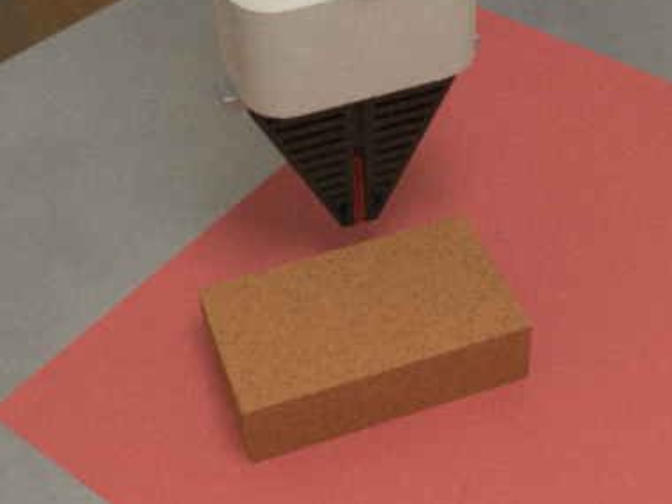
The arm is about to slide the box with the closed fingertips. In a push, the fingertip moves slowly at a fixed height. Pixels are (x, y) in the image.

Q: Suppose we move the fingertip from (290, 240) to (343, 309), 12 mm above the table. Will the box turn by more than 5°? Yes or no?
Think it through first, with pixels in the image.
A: In the image, it goes mostly down.
The center of mass is at (362, 333).
The push's line passes through the center of mass.
Pushing down, through the center of mass, slides it with almost no turn.
Answer: No
